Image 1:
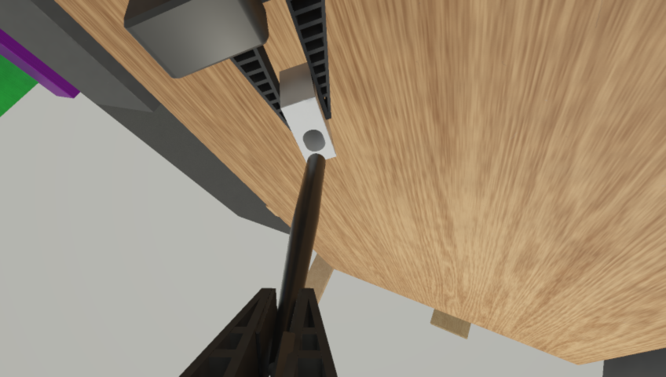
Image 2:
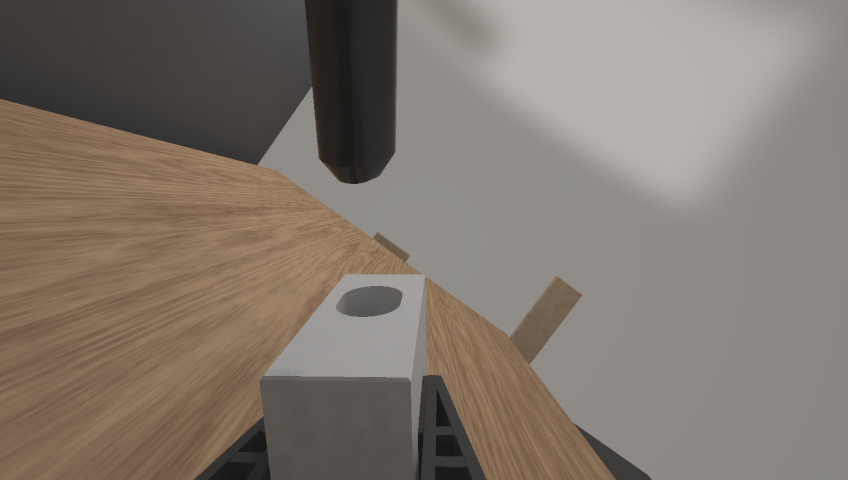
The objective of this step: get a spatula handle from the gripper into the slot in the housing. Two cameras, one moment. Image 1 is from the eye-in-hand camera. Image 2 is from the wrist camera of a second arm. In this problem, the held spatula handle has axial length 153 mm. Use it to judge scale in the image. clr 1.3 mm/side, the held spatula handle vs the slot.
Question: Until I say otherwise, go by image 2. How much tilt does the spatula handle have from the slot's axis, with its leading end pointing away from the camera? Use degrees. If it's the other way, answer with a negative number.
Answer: 19

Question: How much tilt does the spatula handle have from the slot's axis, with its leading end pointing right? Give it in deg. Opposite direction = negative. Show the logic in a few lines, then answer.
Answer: Leading end at [359, 175]
20 mm back along its center line: [354, 50]
If it were straight, that would be at [353, 53]
The difference has a component of 2.0 px right
At about 6.39 px/mm, that's 2.0 / 6.39 = 0.3 mm
Its tail end leans asin(0.3 / 20) = 1° that way, so its leading end points left
Final answer: -1

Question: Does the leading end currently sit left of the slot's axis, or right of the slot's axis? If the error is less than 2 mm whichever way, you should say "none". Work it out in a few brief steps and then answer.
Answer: Leading end at [359, 175], slot at [370, 299]
Gap along the axis ≈ 25.3 mm
Pushed straight in, it lands at [365, 308]
Its miss has a component of 5.2 px left
Scale that way ≈ 5.13 px/mm
Offset = 5.2 / 5.13 = 1.0 mm
Final answer: none

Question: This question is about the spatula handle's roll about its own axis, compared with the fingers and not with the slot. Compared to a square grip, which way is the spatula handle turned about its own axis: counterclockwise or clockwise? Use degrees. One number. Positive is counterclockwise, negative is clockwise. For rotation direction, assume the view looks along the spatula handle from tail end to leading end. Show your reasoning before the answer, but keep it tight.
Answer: Across its leading end, its midline runs from [346, 170] to [372, 179]
Square in the fingers, that would run from [344, 172] to [374, 177]
So it's rolled about 16° clockwise
Final answer: -16

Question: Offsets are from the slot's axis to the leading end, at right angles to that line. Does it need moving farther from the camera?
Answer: Yes.

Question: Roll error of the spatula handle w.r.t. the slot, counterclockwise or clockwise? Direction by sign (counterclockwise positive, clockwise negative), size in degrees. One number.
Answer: -31
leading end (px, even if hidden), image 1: [316, 162]
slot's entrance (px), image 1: [314, 140]
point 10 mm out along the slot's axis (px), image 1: [315, 151]
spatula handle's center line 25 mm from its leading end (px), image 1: [312, 184]
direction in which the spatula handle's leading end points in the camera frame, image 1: [0.03, -0.50, 0.87]
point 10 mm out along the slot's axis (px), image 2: [368, 252]
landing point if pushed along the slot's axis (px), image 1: [311, 134]

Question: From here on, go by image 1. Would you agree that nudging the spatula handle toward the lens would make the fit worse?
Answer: Yes

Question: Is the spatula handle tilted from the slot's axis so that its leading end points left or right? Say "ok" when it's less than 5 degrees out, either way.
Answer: right
